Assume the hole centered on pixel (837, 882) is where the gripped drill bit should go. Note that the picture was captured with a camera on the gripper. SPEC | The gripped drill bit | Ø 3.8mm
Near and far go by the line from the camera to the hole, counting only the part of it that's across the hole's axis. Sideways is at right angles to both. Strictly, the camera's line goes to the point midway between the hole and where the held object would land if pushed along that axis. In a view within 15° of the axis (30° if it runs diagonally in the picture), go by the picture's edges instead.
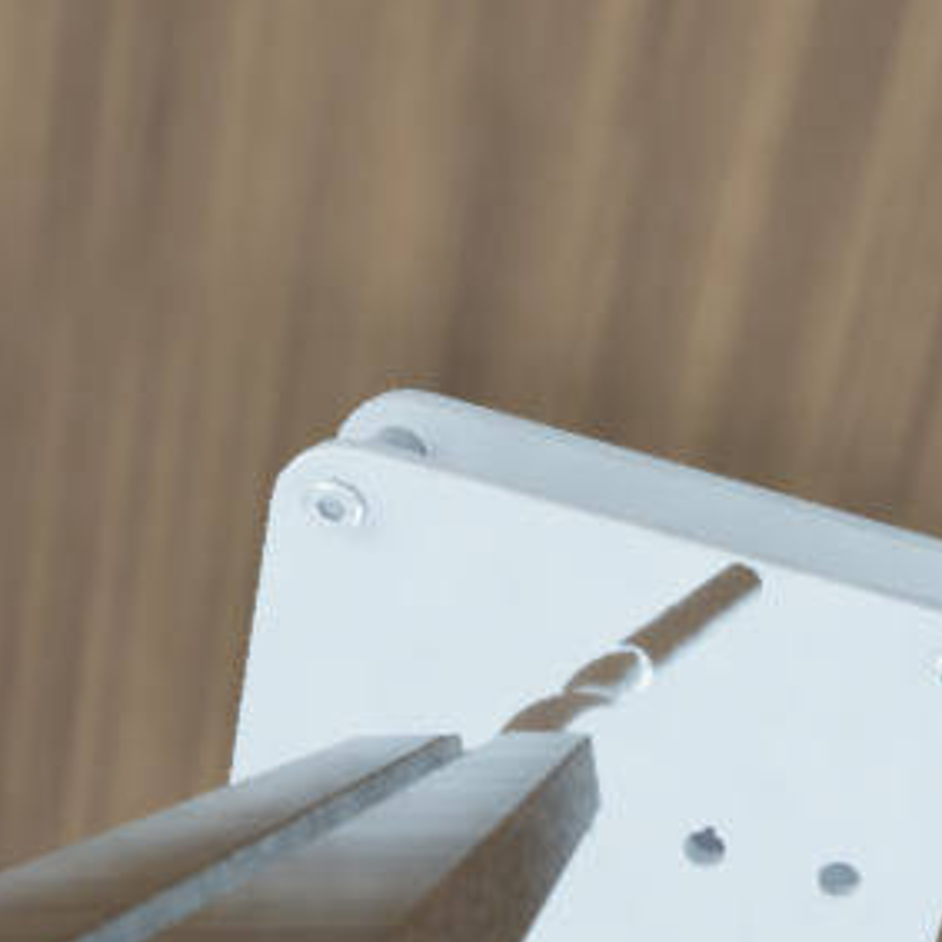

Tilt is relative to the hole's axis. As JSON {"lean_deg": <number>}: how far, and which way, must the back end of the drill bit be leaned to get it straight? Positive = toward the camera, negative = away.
{"lean_deg": -5}
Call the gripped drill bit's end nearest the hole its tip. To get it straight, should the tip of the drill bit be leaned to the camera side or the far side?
Lean it 5° to the camera side.
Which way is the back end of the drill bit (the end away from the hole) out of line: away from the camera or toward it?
Toward it
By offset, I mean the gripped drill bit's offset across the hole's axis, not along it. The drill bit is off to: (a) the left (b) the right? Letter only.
a
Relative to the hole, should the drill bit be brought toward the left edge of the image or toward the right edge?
It should be brought toward the right edge.
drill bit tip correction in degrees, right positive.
-9
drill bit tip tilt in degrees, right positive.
9
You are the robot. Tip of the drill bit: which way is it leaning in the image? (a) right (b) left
a
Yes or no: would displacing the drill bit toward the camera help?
No
